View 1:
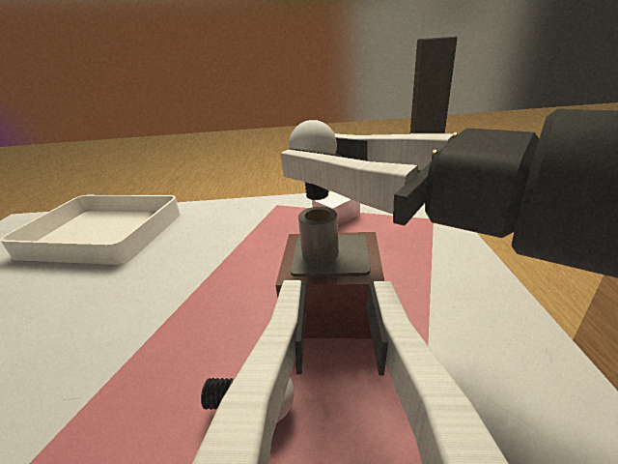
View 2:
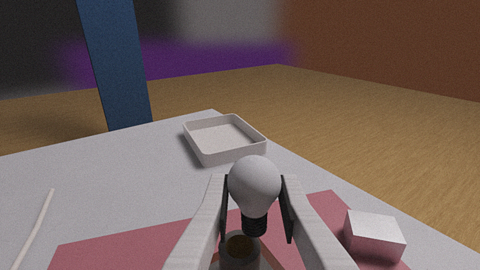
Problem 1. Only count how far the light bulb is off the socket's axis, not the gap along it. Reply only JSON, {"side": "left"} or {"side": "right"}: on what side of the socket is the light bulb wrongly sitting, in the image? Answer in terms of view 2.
{"side": "right"}

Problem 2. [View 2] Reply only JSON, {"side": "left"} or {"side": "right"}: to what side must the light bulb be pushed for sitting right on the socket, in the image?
{"side": "left"}

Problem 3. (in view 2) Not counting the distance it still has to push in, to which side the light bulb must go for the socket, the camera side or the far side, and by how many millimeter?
To the camera side, 6.0 mm.

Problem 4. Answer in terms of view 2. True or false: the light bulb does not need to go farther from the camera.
True

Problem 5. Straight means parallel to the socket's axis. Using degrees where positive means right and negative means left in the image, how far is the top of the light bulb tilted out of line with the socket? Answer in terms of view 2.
-1.8°
